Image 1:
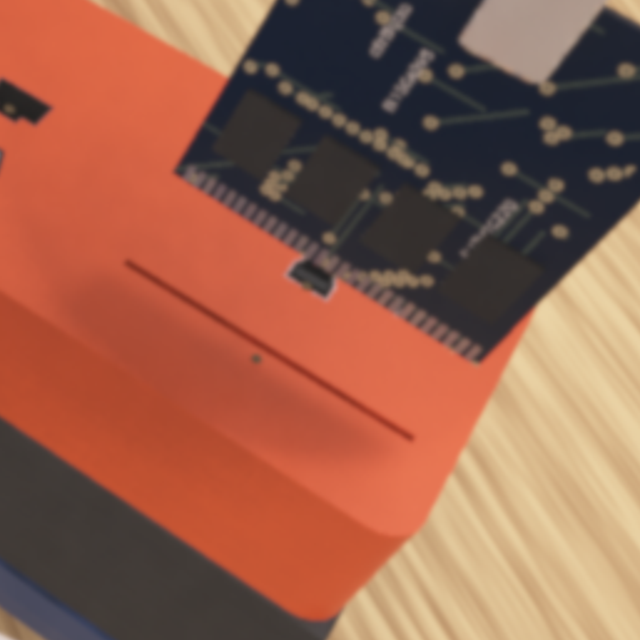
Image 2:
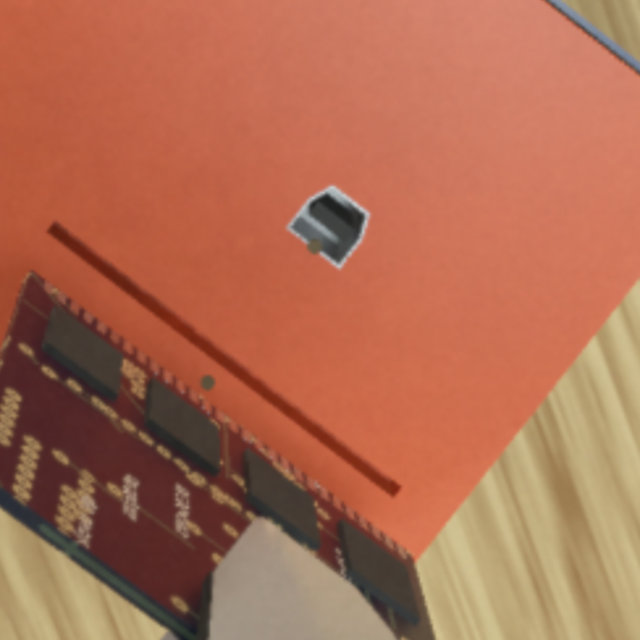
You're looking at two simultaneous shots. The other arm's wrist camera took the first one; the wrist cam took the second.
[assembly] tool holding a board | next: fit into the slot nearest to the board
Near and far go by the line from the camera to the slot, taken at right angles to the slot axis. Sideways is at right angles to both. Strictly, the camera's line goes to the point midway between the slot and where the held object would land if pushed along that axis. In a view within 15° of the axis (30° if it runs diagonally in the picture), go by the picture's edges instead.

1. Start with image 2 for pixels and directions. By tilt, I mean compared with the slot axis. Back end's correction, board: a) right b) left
b
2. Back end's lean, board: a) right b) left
a
